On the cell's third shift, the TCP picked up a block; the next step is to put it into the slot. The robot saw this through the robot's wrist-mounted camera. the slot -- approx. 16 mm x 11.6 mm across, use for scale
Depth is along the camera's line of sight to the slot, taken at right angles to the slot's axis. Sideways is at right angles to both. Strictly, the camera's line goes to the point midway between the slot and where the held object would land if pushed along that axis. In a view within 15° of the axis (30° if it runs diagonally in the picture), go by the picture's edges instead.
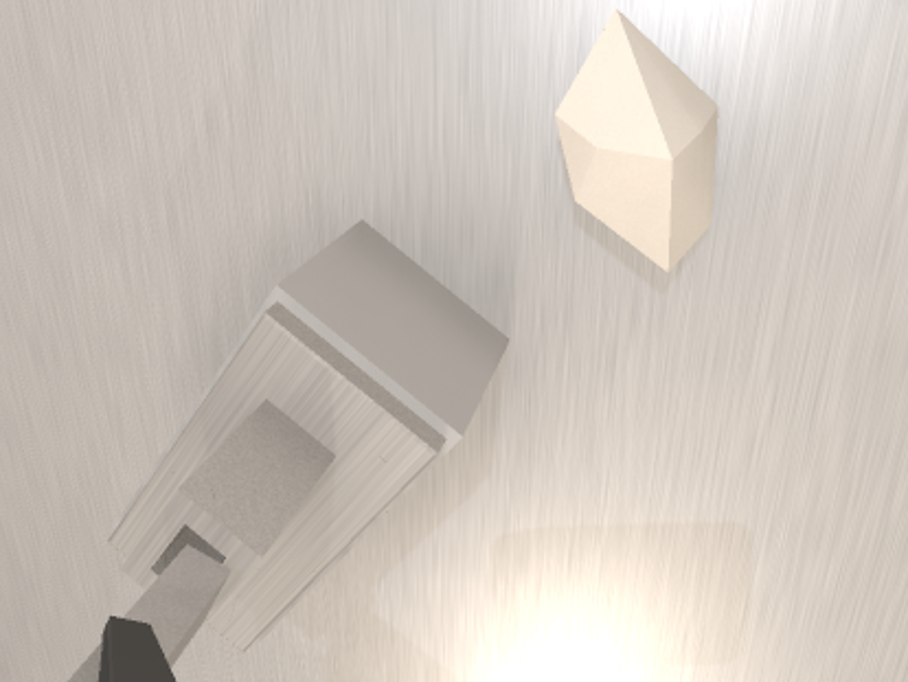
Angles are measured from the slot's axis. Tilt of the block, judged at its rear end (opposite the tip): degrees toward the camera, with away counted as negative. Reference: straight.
7°

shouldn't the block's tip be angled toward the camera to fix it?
yes

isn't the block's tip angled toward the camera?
no

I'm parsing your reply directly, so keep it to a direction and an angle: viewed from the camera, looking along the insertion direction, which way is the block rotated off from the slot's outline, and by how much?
counterclockwise 11°

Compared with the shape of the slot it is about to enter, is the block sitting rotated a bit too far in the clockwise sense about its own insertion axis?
No

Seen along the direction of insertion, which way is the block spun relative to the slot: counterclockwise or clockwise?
It's spun counterclockwise.

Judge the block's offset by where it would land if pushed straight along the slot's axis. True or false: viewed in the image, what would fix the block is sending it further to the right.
False

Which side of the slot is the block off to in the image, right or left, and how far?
Right, 4 mm
